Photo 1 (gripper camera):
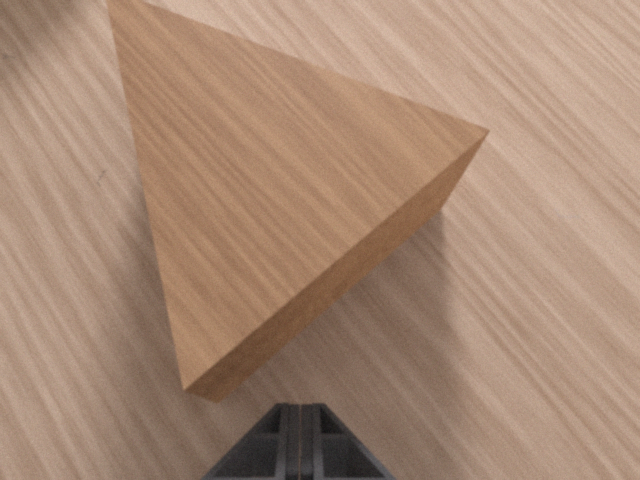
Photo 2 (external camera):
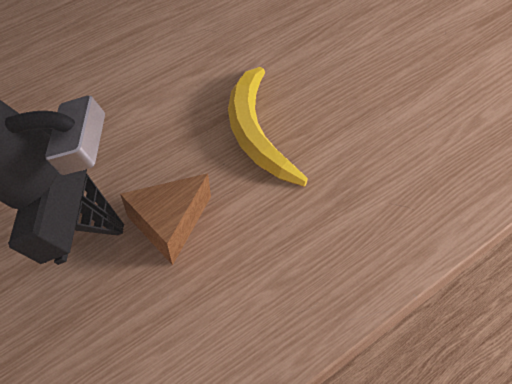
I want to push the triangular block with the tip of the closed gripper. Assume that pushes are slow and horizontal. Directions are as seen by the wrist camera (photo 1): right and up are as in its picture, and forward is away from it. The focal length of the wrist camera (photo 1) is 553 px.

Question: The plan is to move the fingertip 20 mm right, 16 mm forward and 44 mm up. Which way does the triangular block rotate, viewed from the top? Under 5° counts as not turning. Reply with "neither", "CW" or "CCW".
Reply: CCW
